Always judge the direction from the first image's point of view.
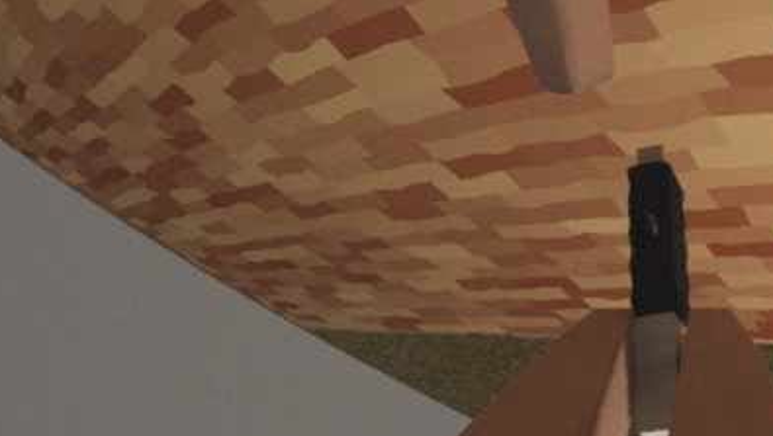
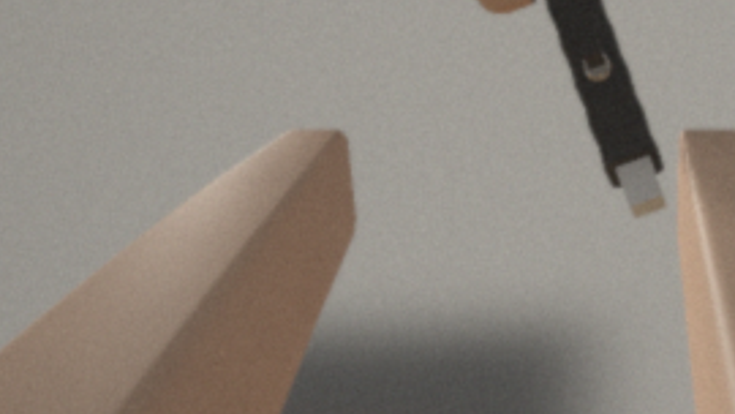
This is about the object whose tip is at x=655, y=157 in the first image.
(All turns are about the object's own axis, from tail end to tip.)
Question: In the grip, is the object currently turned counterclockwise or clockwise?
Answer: counterclockwise
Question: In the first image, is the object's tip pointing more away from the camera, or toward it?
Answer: away
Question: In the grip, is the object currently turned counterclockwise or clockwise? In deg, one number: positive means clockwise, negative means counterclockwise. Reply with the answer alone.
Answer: -11
